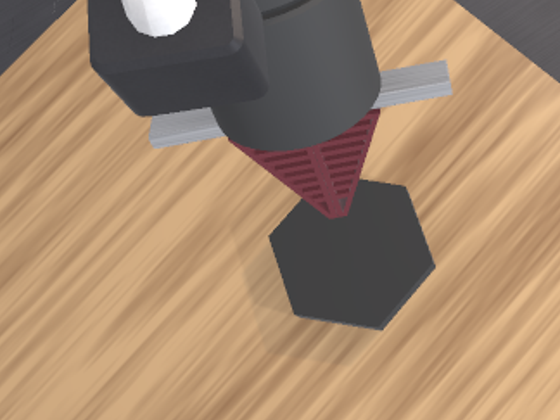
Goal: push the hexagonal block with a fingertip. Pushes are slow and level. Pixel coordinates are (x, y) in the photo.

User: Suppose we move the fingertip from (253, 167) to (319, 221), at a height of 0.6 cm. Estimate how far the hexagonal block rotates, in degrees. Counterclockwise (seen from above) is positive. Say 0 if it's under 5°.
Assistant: 0
